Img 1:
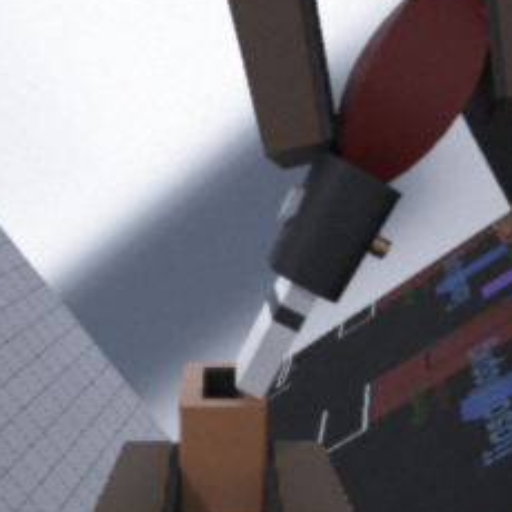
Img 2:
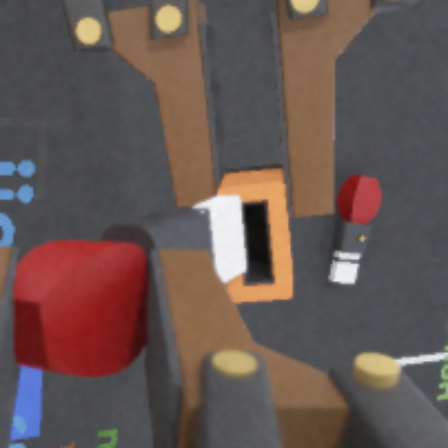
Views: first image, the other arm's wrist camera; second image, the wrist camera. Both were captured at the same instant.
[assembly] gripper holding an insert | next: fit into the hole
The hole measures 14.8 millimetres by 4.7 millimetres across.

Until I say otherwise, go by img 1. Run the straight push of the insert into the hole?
No. Tilt the insert's rear end 27 deg left, pivoting on its tip. Shift the insert 4 mm left and 3 mm away from the camera. Then guide it straight in.
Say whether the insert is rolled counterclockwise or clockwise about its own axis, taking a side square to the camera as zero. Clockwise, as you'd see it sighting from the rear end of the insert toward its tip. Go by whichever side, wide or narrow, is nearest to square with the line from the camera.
Counterclockwise
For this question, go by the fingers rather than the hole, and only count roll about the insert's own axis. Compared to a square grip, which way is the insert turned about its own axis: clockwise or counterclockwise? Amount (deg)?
12 deg counterclockwise
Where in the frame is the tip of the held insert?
(247, 380)
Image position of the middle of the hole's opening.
(222, 382)
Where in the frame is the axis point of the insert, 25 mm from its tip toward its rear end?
(334, 217)
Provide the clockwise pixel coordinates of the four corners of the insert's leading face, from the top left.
(235, 363), (257, 374), (260, 399), (236, 387)
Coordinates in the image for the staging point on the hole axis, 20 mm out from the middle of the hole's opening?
(222, 241)
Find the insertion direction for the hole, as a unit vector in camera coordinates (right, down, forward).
[0.00, 0.92, 0.38]
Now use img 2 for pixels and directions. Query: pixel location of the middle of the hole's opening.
(255, 243)
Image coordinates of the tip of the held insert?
(234, 232)
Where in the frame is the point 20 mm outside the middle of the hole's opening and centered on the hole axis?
(251, 272)
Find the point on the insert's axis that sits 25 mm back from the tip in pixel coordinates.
(155, 270)
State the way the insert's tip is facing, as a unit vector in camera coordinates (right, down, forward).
[0.61, -0.29, 0.74]
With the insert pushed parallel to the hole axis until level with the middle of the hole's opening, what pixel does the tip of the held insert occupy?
(234, 231)
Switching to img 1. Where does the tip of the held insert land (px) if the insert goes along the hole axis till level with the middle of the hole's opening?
(247, 387)
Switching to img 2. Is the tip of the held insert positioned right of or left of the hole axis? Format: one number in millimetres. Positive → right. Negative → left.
-4
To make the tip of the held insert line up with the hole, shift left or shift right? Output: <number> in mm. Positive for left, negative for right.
-4
